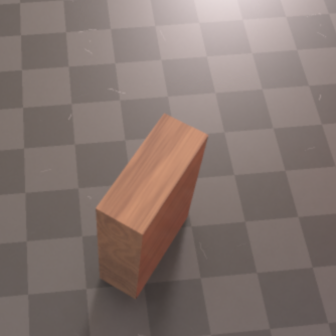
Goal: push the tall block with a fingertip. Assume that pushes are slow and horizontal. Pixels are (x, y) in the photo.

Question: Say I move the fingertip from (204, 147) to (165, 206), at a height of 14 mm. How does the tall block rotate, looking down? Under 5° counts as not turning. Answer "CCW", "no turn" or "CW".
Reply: no turn
